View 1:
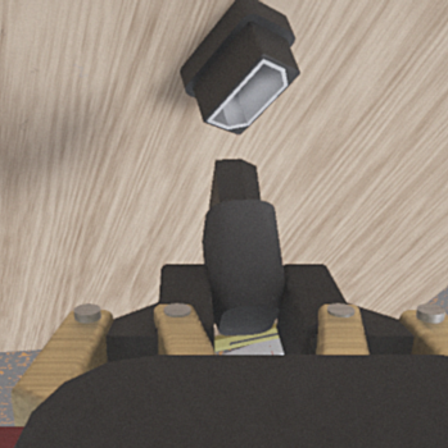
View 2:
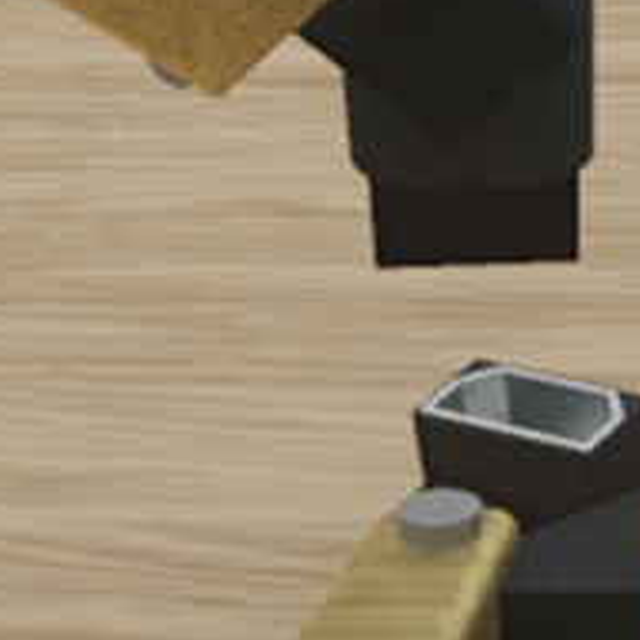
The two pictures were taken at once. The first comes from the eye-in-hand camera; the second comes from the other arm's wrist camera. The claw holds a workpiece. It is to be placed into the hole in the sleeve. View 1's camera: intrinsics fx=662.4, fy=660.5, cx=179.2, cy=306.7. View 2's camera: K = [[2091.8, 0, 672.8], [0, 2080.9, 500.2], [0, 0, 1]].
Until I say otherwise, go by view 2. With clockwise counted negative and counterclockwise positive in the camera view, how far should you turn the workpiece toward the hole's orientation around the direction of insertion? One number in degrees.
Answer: -35°
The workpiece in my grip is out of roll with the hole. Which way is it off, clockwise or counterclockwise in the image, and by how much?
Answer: Counterclockwise, by 35°.
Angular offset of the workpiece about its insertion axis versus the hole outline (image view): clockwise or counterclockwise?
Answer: counterclockwise
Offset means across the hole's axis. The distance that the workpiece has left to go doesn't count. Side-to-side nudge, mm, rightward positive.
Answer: 3 mm
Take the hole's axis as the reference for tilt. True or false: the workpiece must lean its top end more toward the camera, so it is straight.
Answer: False
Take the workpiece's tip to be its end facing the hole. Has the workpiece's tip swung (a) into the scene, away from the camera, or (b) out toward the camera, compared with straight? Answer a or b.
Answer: a
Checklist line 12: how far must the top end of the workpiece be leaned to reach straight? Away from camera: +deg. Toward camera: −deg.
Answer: 8°
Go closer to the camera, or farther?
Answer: Farther.
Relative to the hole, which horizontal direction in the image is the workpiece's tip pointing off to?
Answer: Left
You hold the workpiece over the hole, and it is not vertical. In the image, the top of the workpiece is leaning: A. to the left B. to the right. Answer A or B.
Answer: B
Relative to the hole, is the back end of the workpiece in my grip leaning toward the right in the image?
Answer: Yes
